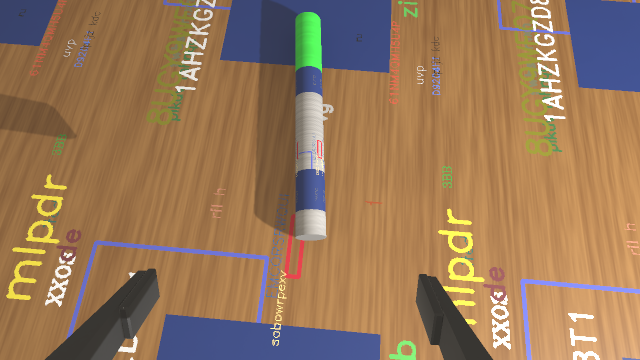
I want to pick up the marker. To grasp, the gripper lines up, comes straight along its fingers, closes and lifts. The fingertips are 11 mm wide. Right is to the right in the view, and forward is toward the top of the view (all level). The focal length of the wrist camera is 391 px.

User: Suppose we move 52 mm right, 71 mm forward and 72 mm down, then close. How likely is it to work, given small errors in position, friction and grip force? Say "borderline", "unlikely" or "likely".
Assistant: unlikely

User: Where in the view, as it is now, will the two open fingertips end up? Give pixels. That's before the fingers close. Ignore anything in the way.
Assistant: [322, 161] and [470, 164]

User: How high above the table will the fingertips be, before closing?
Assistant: 11 mm
